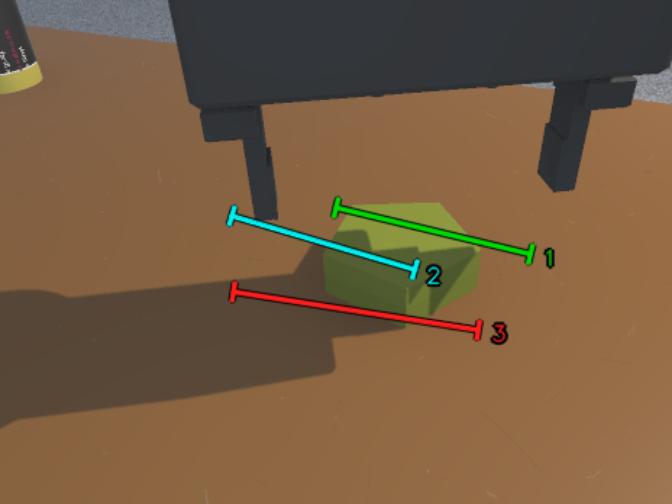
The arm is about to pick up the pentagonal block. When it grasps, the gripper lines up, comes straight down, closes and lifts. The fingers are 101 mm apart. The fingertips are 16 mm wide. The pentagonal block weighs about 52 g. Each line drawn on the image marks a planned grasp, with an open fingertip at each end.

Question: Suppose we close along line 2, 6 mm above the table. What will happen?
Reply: A finger hits the pentagonal block on the way in.
